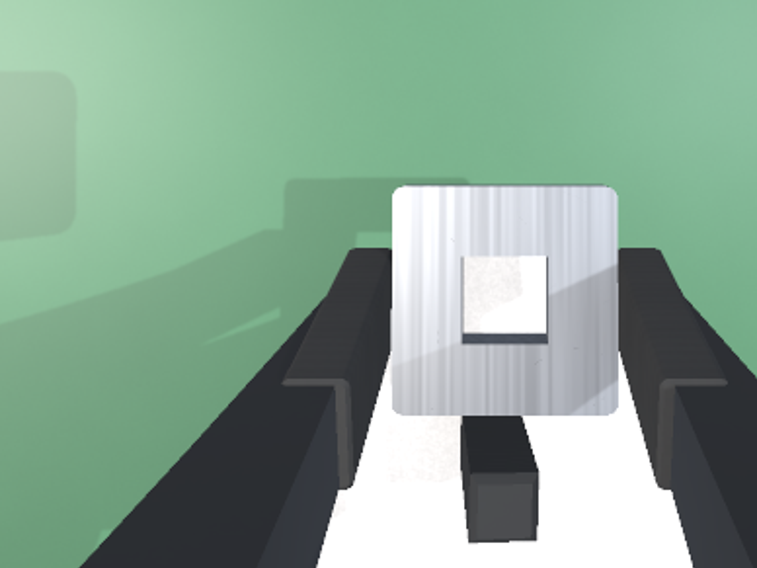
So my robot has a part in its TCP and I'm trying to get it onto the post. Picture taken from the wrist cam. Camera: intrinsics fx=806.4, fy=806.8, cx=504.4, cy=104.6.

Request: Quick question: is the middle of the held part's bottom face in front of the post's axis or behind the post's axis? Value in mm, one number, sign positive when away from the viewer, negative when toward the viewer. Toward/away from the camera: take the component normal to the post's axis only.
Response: -38.0
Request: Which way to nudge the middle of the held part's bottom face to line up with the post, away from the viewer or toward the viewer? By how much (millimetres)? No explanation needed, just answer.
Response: away, 38.0 mm
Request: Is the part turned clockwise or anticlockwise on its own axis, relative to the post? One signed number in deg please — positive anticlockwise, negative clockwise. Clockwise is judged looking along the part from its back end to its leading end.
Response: 1
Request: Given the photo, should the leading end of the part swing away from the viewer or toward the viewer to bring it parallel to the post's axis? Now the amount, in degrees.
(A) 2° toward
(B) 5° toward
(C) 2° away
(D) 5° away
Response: B
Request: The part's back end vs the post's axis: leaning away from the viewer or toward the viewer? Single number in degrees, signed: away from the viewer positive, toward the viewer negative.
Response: -5
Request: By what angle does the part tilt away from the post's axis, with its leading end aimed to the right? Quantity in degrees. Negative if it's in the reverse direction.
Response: 5
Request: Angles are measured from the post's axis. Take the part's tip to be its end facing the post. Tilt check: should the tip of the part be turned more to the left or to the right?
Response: left
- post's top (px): (504, 511)
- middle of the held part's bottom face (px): (504, 291)
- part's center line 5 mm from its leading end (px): (504, 297)
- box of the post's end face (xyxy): [476, 484, 532, 539]
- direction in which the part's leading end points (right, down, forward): [0.00, 0.04, 1.00]
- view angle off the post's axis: 28°
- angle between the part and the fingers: 14°
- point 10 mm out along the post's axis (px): (511, 544)
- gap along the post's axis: 3.0 mm
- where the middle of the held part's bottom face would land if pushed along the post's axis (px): (503, 287)
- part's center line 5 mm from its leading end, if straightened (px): (508, 298)
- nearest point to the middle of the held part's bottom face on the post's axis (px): (506, 520)
